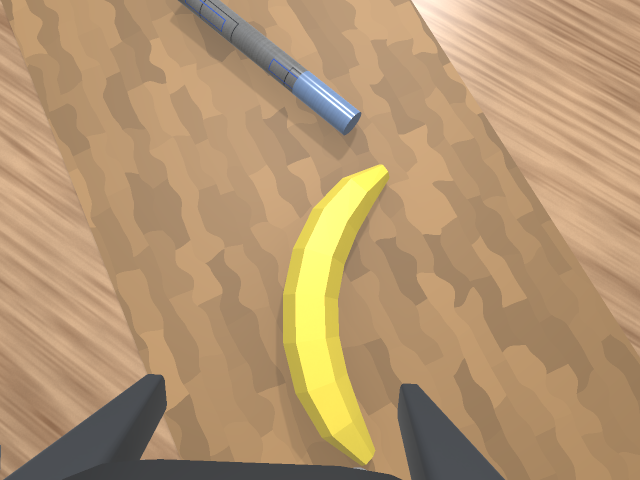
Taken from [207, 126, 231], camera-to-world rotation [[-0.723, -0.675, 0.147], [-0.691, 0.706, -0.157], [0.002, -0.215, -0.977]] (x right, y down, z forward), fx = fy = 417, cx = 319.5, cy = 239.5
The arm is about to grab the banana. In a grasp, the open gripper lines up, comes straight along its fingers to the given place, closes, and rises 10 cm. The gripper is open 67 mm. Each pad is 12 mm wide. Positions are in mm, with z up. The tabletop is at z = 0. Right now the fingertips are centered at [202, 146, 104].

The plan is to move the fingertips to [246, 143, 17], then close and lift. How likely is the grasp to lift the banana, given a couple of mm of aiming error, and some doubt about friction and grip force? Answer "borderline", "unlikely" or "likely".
unlikely

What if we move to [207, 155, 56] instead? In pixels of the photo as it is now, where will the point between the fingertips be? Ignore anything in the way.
[267, 383]

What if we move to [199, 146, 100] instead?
[289, 401]

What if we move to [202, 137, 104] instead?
[305, 370]
